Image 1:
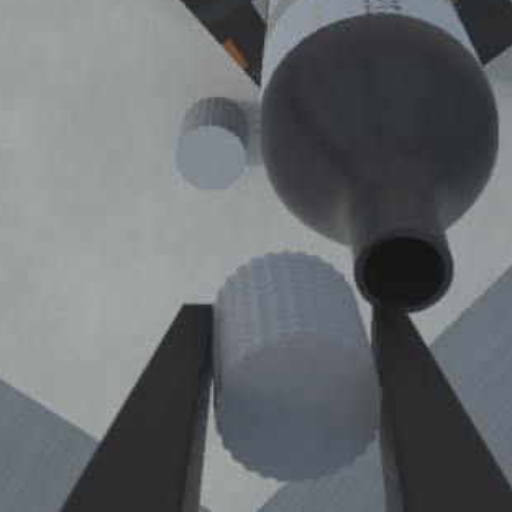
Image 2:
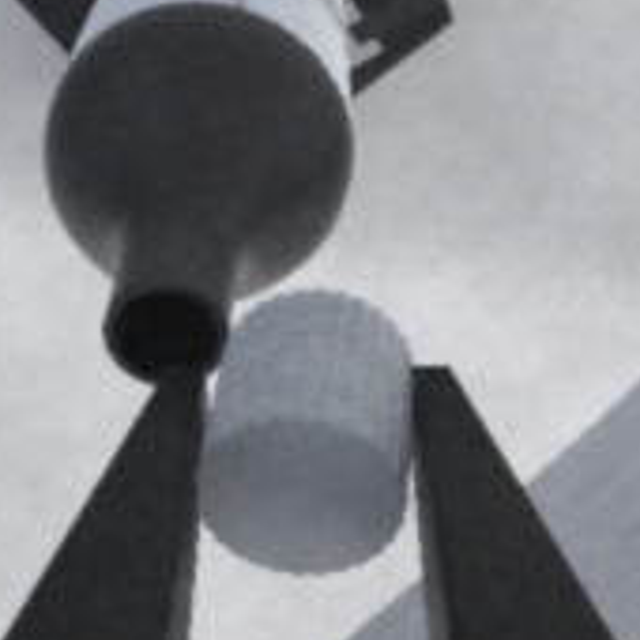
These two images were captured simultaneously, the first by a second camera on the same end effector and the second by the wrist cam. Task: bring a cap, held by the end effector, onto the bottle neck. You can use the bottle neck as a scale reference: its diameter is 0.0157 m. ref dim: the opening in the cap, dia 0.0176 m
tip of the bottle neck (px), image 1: (404, 272)
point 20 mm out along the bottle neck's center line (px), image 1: (418, 350)
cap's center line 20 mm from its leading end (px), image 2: (302, 481)
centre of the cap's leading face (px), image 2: (318, 367)
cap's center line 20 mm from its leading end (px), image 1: (297, 397)
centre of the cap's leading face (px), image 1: (284, 317)
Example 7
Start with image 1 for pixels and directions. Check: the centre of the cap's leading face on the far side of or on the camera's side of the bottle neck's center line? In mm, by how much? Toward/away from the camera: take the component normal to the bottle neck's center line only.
0 mm
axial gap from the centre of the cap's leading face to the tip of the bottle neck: 9 mm
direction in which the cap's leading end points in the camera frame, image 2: [0.09, -0.42, 0.90]
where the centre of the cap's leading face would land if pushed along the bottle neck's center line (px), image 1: (285, 282)
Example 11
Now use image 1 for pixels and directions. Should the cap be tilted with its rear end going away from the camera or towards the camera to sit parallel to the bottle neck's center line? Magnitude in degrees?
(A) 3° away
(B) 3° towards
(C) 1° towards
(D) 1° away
A
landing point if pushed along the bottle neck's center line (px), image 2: (318, 324)
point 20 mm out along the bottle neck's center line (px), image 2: (149, 432)
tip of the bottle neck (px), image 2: (165, 336)
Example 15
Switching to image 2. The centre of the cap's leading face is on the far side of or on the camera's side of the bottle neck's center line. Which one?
camera's side
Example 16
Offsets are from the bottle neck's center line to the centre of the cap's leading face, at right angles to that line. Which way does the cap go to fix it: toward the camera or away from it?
Away from the camera, 4 mm.
